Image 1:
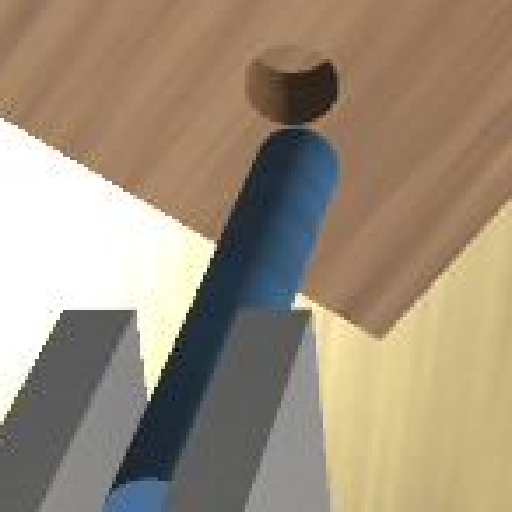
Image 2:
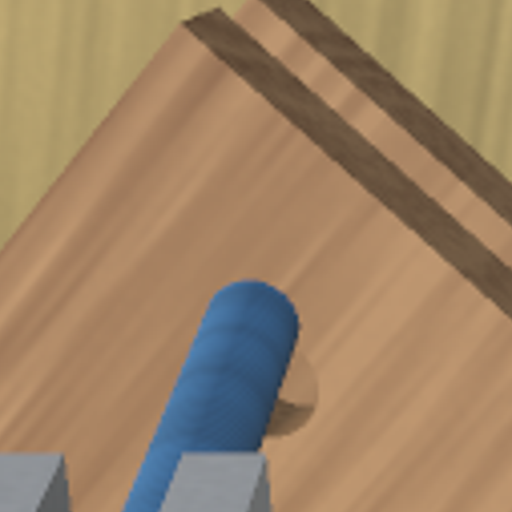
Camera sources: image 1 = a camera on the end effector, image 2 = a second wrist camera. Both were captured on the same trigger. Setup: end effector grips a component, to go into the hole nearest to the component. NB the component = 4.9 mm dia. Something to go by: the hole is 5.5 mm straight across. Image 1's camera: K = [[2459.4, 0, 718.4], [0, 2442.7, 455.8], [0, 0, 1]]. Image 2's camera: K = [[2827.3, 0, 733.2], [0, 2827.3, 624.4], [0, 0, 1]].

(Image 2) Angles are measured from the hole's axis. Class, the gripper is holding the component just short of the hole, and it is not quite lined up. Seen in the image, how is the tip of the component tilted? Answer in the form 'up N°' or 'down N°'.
up 9.5°

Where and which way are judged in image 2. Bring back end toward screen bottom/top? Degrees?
Toward screen top, 9.5°

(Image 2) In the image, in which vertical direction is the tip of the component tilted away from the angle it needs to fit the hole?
Up

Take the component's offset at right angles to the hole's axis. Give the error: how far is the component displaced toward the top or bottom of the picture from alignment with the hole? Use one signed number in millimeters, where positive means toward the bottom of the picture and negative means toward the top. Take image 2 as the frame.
-4.0 mm

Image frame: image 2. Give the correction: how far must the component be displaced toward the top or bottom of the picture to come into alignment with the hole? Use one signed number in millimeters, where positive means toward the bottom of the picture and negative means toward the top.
+4.0 mm

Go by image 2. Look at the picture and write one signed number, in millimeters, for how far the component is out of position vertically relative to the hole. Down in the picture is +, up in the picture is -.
-4.0 mm

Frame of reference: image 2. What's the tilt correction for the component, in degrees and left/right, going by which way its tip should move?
7.9° right

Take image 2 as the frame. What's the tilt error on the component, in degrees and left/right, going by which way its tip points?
7.9° left
